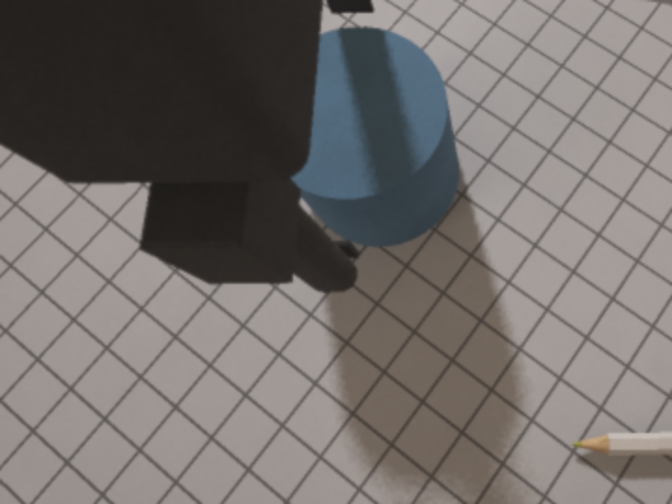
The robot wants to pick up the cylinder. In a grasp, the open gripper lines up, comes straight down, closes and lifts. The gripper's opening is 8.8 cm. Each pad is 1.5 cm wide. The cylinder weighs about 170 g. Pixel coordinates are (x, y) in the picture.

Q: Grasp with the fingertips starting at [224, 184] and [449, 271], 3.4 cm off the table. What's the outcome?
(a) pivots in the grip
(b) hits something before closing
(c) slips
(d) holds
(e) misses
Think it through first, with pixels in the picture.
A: Way in: clear.
The fingers overlap it by 2.8 cm from their tips.
They meet a corner or a slope.
That's too steep for friction to hold.
Answer: c
